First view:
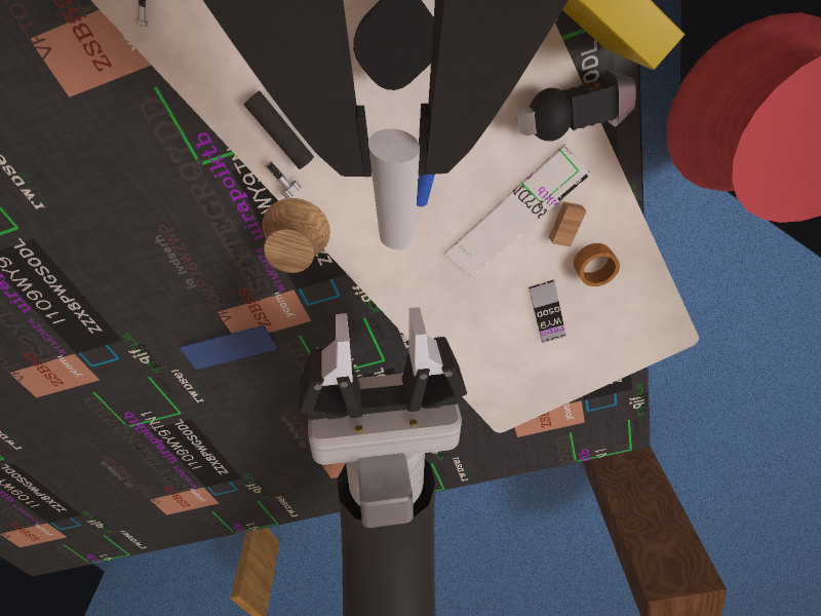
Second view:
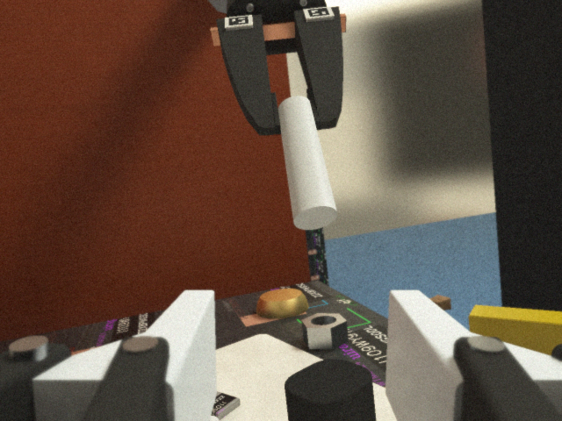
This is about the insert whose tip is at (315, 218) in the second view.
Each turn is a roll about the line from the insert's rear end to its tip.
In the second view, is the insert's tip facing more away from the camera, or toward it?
Toward

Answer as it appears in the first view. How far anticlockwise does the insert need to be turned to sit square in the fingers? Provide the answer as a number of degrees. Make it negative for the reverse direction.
14

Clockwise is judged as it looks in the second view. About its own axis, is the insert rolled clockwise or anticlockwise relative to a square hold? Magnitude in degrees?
14 degrees anticlockwise

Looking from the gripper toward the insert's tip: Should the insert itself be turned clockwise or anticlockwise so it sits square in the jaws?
Anticlockwise

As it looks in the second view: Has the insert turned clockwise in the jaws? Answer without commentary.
No
